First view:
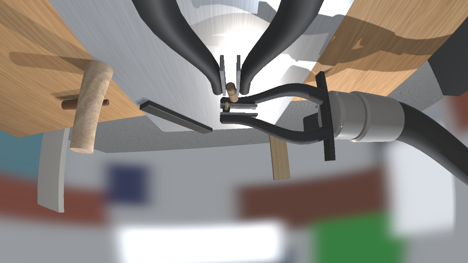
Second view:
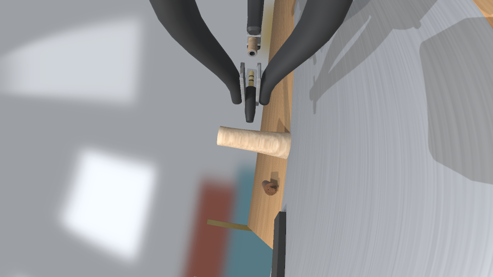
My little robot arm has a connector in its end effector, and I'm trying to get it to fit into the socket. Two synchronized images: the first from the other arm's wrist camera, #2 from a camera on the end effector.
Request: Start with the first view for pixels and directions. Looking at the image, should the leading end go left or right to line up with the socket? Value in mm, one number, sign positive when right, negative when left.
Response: 7.3

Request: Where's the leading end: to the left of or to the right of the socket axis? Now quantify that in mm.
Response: left, 7.3 mm

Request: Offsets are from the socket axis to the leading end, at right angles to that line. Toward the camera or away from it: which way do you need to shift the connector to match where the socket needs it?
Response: Toward

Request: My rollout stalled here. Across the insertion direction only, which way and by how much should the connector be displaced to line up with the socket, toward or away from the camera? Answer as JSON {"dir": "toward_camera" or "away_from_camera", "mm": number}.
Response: {"dir": "toward_camera", "mm": 2.7}

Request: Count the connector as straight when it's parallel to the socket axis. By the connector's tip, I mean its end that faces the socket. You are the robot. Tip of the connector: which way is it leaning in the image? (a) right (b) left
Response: a

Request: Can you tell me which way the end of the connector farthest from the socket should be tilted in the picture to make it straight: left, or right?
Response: Right

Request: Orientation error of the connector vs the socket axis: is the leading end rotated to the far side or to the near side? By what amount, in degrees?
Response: near side, 4°
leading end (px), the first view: [227, 103]
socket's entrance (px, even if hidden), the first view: [234, 98]
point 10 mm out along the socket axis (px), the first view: [235, 102]
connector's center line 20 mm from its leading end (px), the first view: [226, 110]
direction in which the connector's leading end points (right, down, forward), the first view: [0.08, -0.20, -0.98]
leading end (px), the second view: [251, 71]
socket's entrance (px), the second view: [252, 53]
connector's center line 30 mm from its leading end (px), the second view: [250, 109]
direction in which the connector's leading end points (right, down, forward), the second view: [0.04, -0.97, 0.23]
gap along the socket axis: 11.1 mm
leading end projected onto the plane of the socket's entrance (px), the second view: [252, 61]
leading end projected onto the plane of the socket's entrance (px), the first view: [224, 99]

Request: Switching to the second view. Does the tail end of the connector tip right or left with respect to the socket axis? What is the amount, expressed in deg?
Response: right, 1°
